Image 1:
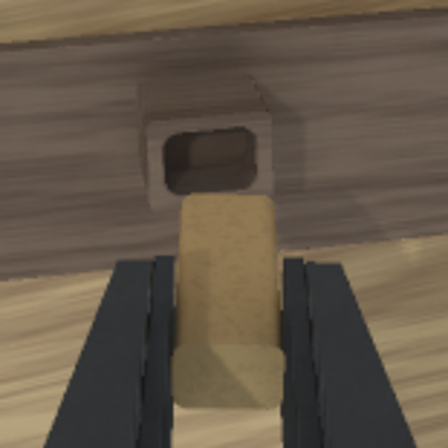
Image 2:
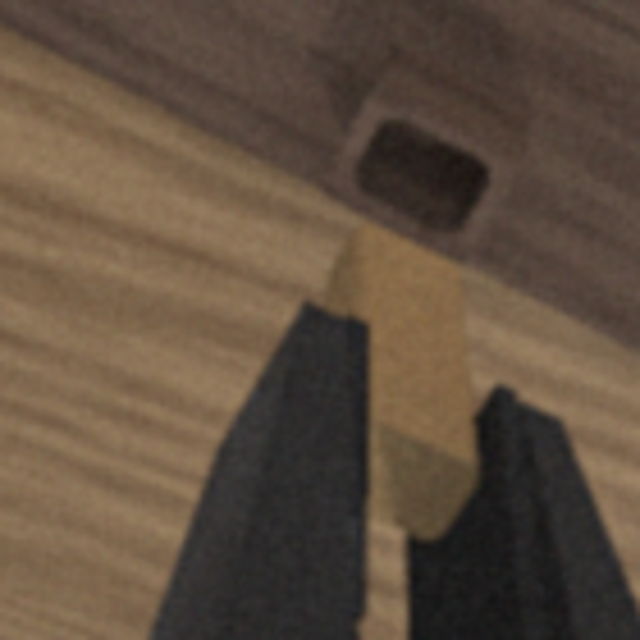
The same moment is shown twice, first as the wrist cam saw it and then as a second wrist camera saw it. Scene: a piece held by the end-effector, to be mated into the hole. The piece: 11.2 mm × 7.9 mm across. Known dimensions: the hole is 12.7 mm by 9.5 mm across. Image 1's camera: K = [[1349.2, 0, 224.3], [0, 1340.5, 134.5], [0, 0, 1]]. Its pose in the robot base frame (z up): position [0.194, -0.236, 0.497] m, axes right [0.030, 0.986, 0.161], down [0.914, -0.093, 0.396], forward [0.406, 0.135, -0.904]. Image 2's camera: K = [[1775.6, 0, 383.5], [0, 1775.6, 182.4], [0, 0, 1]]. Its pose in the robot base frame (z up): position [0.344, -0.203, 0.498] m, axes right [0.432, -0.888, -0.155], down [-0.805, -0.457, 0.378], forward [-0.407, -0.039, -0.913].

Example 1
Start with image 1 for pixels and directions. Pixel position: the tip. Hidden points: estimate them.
(227, 222)
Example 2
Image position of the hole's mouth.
(210, 162)
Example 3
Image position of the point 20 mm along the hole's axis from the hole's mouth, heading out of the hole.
(235, 229)
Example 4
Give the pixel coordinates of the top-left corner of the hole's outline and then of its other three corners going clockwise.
(162, 135), (255, 126), (257, 188), (166, 198)
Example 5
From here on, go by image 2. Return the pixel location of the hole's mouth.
(420, 177)
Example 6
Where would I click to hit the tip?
(393, 277)
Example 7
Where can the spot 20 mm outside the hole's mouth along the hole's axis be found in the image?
(390, 258)
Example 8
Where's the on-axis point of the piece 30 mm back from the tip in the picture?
(396, 462)
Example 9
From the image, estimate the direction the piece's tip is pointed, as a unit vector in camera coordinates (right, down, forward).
[0.00, -0.43, 0.90]
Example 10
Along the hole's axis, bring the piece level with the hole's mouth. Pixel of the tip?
(423, 192)
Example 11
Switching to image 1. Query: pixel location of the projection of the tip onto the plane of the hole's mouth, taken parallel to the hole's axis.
(202, 154)
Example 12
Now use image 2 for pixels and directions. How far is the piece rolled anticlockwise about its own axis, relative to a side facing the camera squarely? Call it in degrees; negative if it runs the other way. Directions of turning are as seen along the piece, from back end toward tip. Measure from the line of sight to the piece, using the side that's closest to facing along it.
-29
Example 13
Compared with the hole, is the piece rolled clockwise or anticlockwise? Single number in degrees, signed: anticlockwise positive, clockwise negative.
-2
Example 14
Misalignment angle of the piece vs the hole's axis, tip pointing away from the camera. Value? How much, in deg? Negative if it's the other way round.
0
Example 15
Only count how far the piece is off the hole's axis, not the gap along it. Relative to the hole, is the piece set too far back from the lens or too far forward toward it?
Too far back from the lens, 1.4 mm.
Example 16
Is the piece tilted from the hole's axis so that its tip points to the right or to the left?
Left
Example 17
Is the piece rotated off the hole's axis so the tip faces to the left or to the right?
Left
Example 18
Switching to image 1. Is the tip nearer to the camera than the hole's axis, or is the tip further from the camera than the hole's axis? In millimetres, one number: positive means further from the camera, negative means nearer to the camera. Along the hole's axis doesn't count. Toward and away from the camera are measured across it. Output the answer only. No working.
-1.5
